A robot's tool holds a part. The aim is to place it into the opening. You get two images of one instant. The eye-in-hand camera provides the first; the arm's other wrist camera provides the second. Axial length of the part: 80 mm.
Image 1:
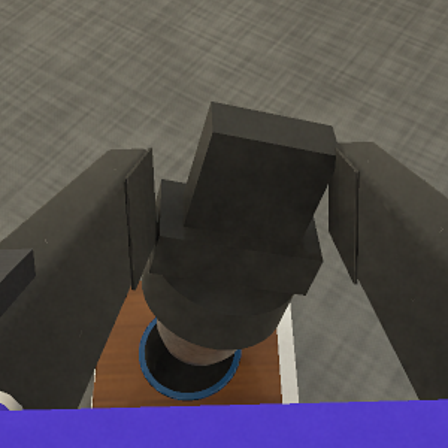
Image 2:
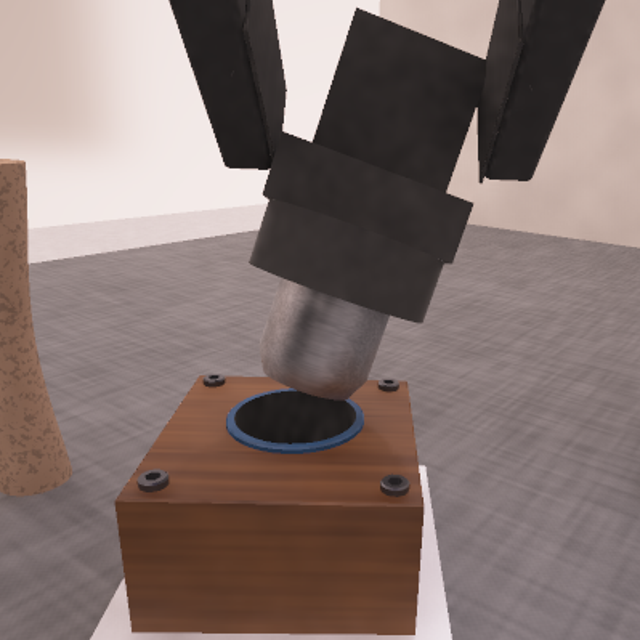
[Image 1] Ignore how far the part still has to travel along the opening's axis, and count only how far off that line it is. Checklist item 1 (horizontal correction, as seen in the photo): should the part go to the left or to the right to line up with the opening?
Left
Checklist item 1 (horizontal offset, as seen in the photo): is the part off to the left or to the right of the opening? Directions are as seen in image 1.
Right
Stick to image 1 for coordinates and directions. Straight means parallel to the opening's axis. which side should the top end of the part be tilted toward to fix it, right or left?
left
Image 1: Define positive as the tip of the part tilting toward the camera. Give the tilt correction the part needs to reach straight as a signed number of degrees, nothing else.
-10
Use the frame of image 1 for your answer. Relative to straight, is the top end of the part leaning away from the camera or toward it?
It leans 10 degrees away from the camera.
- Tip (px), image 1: (195,337)
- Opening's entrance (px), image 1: (189,348)
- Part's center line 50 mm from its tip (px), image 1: (240,221)
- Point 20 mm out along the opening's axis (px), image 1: (184,320)
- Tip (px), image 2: (306,383)
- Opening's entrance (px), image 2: (296,414)
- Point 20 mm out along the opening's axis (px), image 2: (295,335)
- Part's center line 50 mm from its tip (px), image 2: (376,177)
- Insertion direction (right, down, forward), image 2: [-0.04, 0.94, 0.35]
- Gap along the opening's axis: 8.2 mm
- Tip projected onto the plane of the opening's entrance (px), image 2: (306,414)
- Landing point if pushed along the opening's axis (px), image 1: (197,348)
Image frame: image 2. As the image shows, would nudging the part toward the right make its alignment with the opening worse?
Yes
